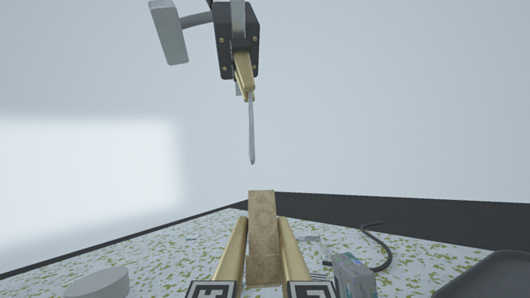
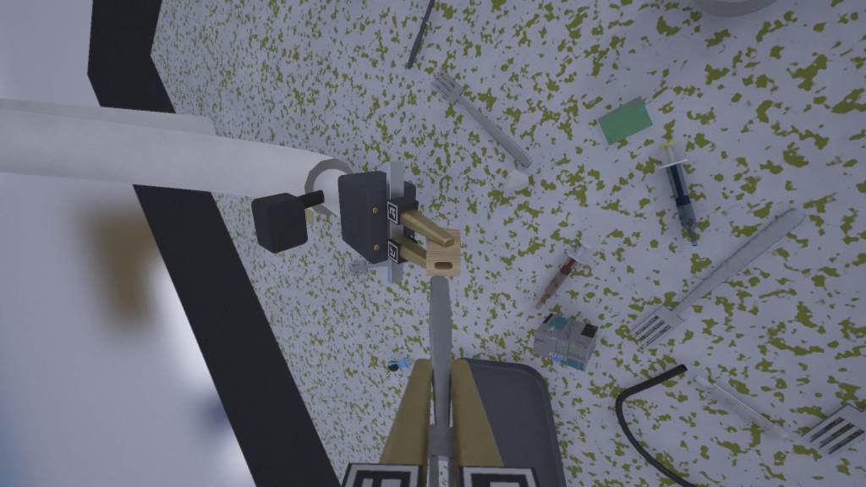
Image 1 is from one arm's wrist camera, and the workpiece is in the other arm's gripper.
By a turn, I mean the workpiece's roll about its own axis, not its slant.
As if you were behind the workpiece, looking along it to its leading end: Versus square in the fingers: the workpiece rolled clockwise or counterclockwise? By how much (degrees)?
clockwise, 9°
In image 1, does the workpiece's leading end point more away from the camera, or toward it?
toward
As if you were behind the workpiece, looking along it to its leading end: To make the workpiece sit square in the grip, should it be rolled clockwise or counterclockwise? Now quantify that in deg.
counterclockwise, 9°
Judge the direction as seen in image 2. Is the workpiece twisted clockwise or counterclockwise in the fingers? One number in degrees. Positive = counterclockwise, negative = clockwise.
-9
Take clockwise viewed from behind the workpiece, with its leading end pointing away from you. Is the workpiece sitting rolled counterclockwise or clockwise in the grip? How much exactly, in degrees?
clockwise, 9°
